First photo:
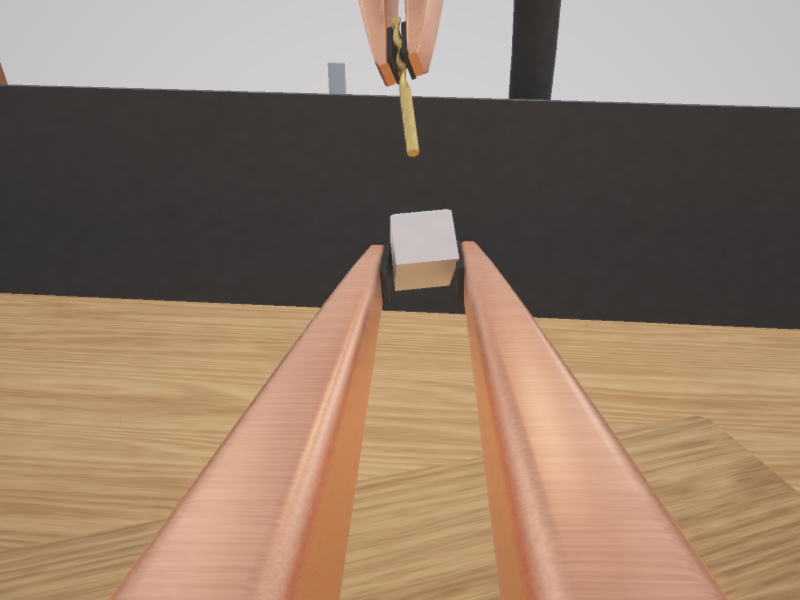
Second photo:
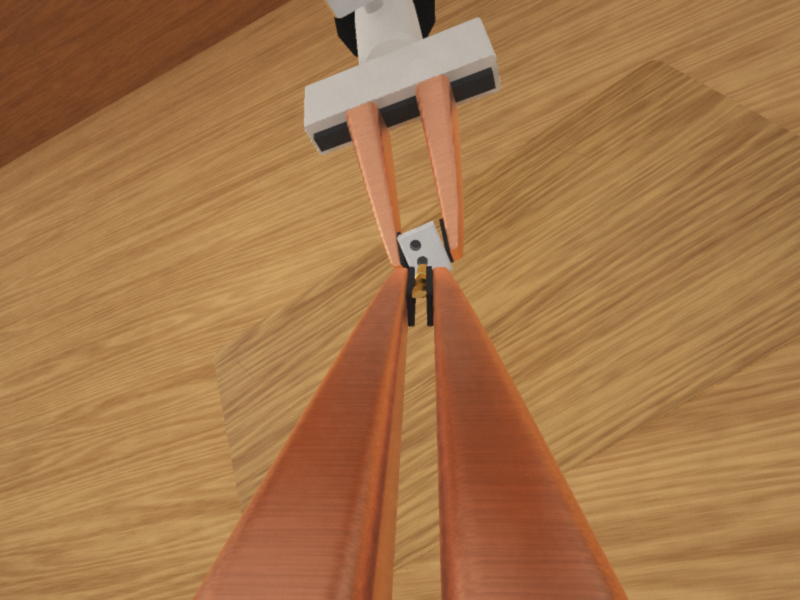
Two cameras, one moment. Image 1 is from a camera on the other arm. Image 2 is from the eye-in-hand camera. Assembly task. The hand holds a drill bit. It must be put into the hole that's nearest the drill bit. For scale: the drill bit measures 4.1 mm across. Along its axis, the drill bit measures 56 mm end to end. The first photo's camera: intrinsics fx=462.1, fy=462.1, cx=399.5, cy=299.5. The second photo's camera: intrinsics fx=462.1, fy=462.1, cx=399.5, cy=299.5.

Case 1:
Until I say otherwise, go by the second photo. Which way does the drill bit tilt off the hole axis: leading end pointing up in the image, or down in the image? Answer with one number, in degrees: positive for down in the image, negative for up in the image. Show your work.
Leading end at (422, 268)
50 mm back along its center line: (419, 290)
If it were straight, that would be at (422, 295)
The difference has a component of 5.0 px up in the image
At about 3.45 px/mm, that's 5.0 / 3.45 = 1.4 mm
Its tail end leans asin(1.4 / 50) = 2° that way, so its leading end points down in the image
So: 2
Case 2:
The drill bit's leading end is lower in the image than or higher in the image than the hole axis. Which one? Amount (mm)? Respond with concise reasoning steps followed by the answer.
Leading end at (422, 268), hole at (422, 261)
Gap along the axis ≈ 27.9 mm
Pushed straight in, it lands at (422, 259)
Its miss has a component of 2.5 px up in the image
Scale that way ≈ 2.21 px/mm
Offset = 2.5 / 2.21 = 1.1 mm
So: 1.1 mm higher
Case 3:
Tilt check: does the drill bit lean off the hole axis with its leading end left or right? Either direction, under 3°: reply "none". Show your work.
Leading end at (422, 268)
50 mm back along its center line: (419, 290)
If it were straight, that would be at (422, 295)
The difference has a component of 3.2 px left
At about 3.52 px/mm, that's 3.2 / 3.52 = 0.9 mm
Its tail end leans asin(0.9 / 50) = 1° that way, so its leading end points right
So: none
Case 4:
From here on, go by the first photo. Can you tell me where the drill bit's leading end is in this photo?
(413, 153)
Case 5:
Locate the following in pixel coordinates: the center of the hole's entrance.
(425, 231)
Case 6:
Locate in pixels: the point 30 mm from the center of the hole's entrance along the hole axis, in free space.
(413, 150)
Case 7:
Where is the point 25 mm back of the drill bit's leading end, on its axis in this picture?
(405, 90)
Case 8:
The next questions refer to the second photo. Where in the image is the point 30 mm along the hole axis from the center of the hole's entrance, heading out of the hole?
(422, 272)
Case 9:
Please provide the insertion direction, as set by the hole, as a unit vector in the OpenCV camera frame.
[0.05, -0.22, 0.97]
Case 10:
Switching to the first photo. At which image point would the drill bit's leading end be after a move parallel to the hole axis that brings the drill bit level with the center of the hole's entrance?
(424, 229)
